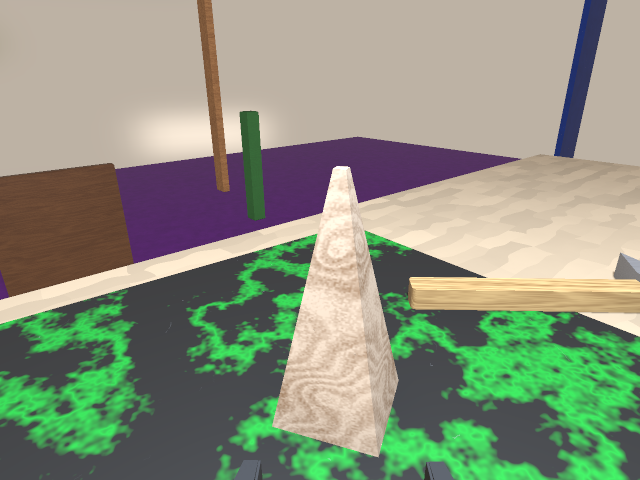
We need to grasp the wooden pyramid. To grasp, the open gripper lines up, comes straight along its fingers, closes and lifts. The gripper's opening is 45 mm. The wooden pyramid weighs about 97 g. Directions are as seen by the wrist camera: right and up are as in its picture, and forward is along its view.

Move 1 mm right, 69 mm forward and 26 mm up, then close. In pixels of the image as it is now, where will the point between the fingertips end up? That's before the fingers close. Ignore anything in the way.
[337, 326]

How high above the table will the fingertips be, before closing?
68 mm

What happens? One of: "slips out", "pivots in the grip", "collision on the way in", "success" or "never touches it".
never touches it
